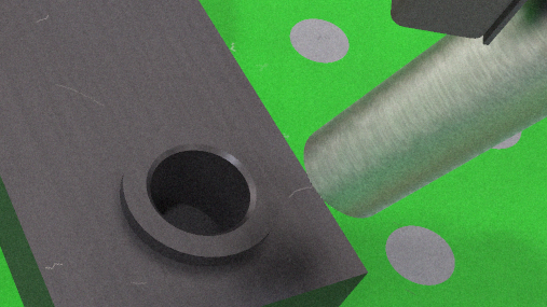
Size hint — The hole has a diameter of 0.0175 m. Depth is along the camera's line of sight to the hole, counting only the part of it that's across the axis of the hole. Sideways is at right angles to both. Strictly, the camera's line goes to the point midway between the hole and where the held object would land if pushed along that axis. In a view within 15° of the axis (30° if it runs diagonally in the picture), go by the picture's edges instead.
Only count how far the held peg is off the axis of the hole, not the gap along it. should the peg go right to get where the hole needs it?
no
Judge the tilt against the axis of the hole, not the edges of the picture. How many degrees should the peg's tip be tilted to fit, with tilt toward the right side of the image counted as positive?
19°
